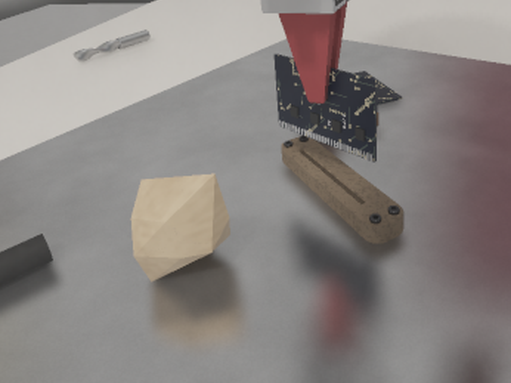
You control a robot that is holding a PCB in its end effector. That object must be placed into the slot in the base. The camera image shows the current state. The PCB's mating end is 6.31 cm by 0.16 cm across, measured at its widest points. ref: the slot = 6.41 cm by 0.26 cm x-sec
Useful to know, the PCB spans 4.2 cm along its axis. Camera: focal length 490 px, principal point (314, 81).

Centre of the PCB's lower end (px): (324, 142)
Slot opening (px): (328, 173)
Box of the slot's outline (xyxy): [298, 148, 365, 203]
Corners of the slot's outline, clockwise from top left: (298, 149), (302, 148), (365, 201), (361, 203)
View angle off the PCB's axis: 61°
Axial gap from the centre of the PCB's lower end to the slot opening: 20.5 mm
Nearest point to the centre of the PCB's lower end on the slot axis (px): (326, 139)
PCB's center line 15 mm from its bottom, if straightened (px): (322, 116)
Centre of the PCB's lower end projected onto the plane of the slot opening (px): (326, 176)
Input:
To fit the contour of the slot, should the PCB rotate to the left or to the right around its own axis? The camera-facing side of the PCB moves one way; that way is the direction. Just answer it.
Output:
Left
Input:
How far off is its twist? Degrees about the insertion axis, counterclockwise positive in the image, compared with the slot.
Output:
+19
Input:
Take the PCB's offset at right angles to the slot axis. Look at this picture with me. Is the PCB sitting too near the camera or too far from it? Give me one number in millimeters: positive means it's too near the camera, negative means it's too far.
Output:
+3.2 mm
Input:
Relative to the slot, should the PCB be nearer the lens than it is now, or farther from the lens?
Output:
Farther
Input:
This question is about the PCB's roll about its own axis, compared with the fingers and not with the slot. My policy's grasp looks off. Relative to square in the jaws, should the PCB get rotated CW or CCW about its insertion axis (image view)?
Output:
CCW
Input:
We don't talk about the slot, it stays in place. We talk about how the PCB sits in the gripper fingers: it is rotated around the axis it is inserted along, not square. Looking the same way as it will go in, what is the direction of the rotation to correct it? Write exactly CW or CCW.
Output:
CCW
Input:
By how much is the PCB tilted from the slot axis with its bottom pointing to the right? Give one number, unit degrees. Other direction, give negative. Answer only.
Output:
-2
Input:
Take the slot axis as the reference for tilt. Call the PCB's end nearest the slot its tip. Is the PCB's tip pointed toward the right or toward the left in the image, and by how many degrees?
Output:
Toward the left, 2°
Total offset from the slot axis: 3.4 mm
